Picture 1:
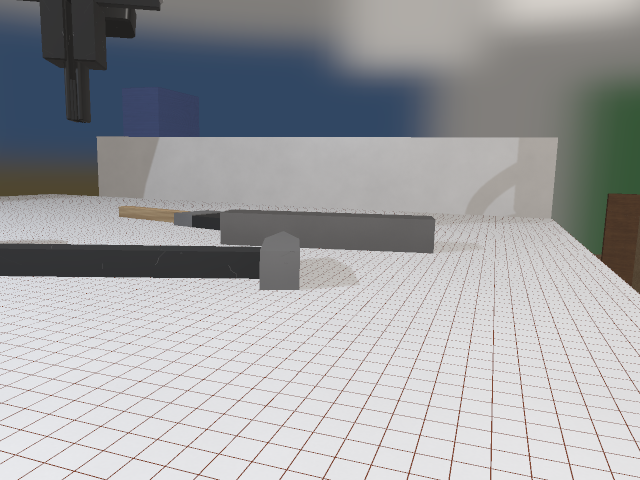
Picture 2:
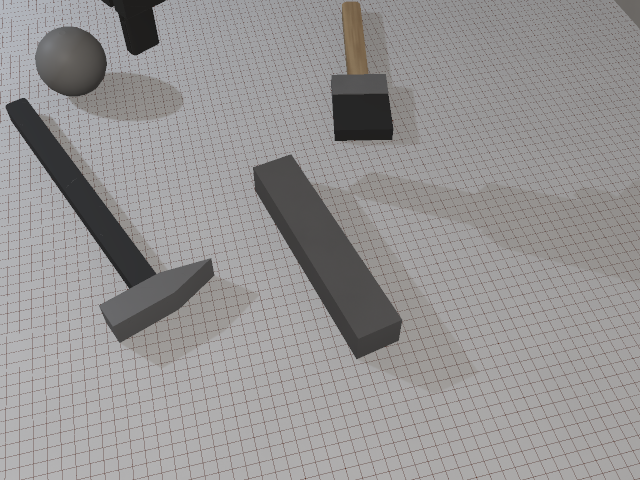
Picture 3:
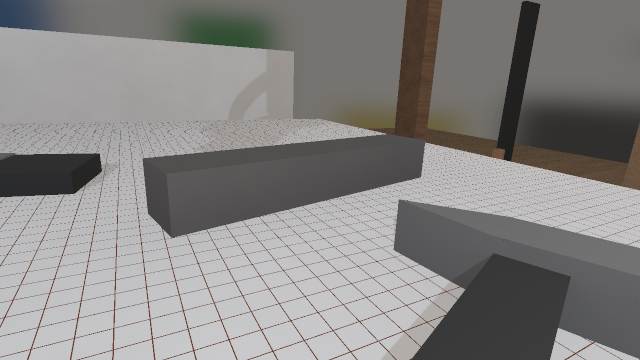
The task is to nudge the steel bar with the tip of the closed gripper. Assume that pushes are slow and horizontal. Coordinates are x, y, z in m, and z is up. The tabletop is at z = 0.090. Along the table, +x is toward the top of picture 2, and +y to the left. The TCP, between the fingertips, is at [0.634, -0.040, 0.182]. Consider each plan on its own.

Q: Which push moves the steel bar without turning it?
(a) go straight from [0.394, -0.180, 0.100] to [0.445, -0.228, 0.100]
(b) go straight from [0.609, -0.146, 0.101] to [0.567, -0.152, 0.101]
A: (b)

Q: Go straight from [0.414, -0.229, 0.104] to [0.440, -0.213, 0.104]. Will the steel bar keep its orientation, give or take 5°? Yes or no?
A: Yes

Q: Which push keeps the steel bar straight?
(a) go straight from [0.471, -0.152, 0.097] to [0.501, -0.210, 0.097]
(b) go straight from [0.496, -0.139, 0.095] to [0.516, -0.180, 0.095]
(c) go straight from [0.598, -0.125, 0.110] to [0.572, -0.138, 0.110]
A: (c)

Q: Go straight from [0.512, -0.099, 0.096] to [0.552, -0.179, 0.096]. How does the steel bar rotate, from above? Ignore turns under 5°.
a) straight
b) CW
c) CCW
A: b

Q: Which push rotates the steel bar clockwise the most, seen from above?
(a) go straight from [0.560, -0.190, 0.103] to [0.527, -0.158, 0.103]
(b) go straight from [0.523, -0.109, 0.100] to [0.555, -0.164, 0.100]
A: (b)

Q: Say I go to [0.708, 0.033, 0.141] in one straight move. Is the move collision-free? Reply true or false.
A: false

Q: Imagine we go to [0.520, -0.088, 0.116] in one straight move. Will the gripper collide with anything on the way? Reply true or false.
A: false

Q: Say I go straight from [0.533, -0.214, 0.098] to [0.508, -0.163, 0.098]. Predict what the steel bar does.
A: It slides, and turns counterclockwise by about 20° (seen from above).

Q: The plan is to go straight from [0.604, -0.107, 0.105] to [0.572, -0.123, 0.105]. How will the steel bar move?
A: It slides along with almost no turn.

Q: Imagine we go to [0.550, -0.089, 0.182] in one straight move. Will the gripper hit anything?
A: No
